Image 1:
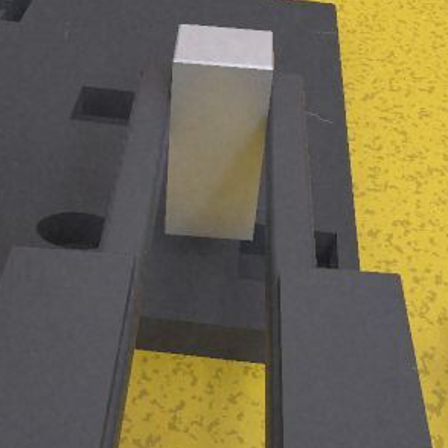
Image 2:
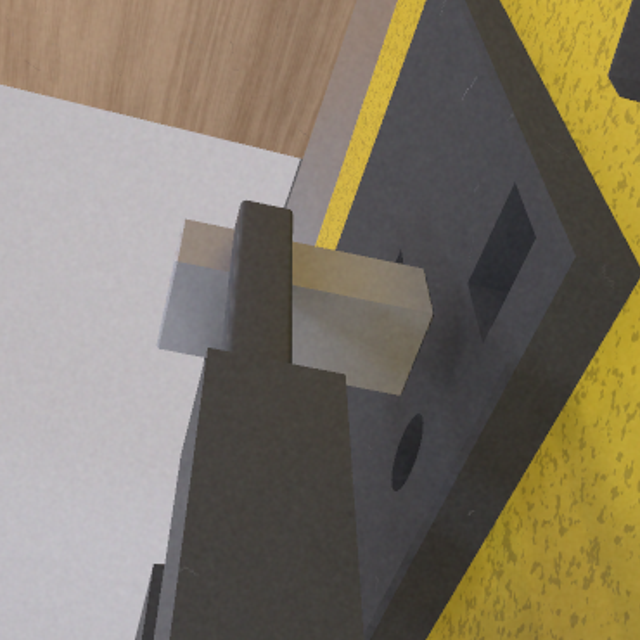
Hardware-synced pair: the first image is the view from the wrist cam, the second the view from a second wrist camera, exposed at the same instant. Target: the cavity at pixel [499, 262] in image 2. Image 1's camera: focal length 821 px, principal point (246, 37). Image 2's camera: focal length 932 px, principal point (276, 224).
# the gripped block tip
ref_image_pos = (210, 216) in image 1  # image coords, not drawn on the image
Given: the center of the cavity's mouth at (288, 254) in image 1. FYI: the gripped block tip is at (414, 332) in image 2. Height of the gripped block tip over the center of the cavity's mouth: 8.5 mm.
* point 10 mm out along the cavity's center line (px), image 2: (442, 248)
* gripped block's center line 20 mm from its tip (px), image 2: (303, 309)
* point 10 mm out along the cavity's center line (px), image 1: (295, 221)
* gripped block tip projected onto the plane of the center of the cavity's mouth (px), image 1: (207, 244)

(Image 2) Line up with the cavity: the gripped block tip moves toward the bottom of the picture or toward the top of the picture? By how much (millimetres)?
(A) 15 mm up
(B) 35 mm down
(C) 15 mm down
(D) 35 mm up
A

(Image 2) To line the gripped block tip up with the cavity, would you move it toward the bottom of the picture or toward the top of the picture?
up

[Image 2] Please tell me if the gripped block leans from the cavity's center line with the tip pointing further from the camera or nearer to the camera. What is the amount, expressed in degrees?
1 degree nearer
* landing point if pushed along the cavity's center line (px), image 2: (459, 342)
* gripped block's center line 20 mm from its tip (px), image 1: (216, 143)

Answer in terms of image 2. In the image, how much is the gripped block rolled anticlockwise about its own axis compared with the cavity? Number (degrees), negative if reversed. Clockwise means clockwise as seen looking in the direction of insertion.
+2

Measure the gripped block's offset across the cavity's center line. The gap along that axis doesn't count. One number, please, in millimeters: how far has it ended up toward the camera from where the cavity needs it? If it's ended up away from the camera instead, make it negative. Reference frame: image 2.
-10 mm

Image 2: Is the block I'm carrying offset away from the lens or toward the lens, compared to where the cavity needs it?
It's offset away from the lens.
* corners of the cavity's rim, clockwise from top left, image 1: (241, 222), (336, 233), (340, 290), (237, 278)
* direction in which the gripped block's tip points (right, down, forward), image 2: [0.97, 0.21, 0.11]

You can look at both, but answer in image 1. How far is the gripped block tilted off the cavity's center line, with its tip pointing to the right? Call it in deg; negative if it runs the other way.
+1

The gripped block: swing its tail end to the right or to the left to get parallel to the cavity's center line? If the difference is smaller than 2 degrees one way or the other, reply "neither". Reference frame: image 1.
neither

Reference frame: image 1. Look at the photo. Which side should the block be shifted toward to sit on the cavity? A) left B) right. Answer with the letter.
B

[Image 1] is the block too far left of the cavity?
yes
